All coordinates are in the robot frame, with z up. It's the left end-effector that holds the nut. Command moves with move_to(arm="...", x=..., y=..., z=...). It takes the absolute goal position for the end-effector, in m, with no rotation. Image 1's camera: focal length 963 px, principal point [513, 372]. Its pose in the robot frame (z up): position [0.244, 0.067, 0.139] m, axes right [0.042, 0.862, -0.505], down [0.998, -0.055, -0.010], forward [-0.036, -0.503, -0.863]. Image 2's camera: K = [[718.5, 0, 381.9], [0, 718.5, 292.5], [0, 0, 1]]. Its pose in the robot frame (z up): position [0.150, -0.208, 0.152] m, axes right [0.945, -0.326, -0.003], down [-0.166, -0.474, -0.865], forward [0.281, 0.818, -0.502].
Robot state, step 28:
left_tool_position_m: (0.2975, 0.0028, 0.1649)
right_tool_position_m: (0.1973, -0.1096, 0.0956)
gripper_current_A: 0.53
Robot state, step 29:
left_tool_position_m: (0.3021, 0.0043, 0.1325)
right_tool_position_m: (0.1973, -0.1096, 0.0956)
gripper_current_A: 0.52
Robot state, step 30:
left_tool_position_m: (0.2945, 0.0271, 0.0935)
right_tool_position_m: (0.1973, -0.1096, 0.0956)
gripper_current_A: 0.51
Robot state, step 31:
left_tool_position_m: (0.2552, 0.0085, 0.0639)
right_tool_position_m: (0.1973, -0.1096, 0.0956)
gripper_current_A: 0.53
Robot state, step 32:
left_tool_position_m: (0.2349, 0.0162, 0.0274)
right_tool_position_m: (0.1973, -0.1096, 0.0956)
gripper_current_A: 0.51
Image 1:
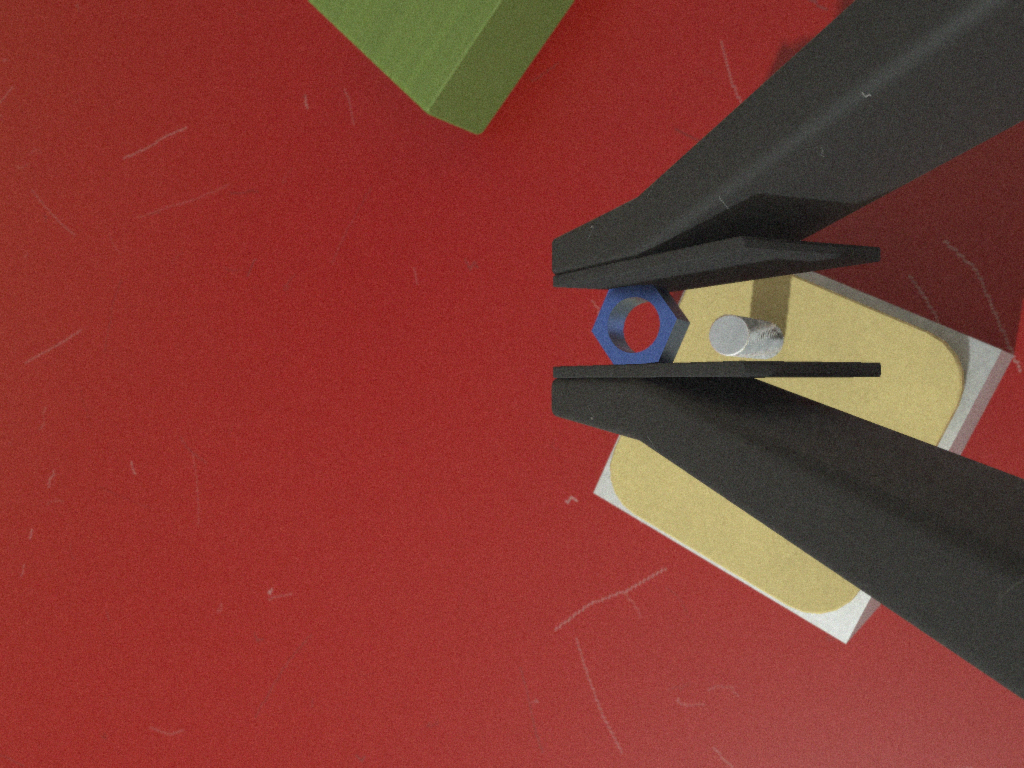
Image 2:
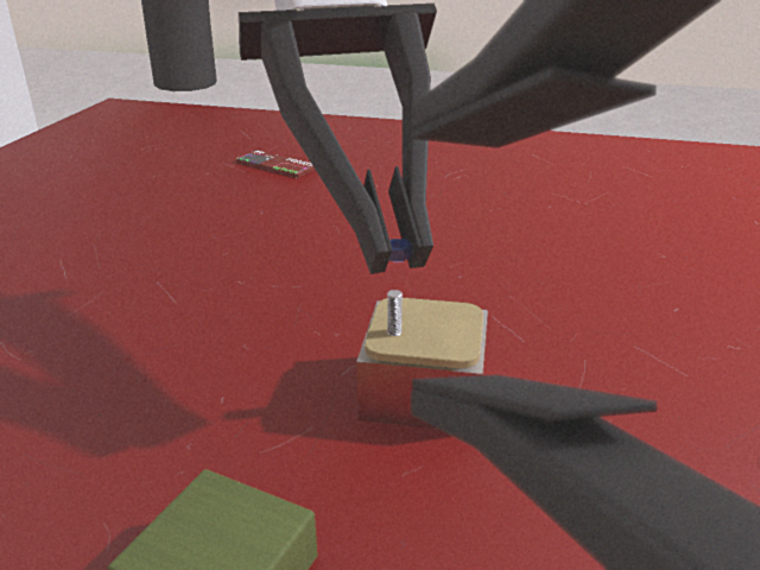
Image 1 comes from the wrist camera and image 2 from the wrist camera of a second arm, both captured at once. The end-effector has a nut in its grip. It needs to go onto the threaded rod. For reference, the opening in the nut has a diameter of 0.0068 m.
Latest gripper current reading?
0.51 A
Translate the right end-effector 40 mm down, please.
move_to(arm="right", x=0.1973, y=-0.1096, z=0.0556)
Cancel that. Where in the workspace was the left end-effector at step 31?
(0.2552, 0.0085, 0.0639)
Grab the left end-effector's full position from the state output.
(0.2349, 0.0162, 0.0274)
